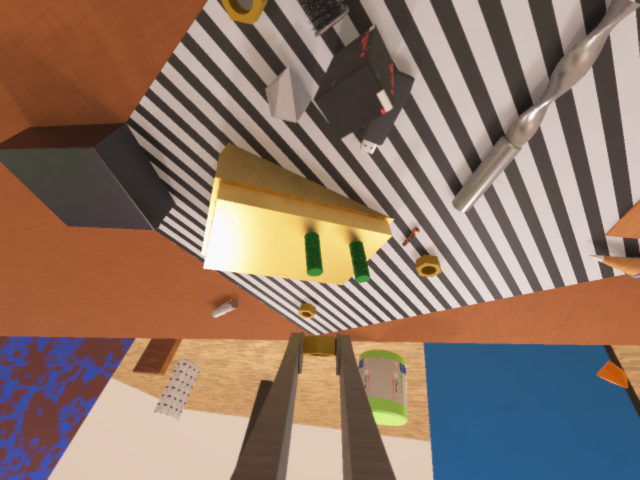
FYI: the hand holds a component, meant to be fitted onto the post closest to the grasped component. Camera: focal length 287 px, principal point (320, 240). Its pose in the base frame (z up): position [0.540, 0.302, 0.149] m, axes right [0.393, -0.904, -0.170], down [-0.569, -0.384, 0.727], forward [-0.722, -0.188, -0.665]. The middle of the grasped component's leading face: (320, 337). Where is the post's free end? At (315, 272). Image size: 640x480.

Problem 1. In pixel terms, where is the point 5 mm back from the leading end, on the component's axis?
(319, 347)
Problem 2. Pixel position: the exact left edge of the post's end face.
(306, 273)
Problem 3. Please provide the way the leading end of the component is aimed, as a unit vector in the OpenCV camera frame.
[0.04, -0.89, 0.45]
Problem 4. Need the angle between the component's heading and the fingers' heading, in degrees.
44°
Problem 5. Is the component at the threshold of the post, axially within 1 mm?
no
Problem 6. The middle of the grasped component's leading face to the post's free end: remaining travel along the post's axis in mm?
35.9 mm
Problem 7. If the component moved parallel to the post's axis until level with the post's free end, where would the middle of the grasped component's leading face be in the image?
(314, 276)
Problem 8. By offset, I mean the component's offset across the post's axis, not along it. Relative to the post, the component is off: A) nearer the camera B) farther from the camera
B
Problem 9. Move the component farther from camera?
No
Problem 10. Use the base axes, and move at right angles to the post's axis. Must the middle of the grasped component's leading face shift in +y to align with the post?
yes
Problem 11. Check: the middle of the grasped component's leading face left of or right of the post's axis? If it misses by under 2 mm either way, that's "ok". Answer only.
ok
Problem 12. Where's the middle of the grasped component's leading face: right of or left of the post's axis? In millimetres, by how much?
left, 0.2 mm
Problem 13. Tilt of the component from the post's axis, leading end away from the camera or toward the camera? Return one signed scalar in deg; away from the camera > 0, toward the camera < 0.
-9
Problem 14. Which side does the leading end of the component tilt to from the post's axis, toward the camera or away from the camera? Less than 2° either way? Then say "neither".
toward
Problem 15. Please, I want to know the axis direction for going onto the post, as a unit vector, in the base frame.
[0.00, 0.28, -0.96]
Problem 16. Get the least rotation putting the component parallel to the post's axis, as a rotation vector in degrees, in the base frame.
[3, 11, 3]
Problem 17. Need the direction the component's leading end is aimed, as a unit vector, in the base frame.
[0.20, 0.22, -0.96]
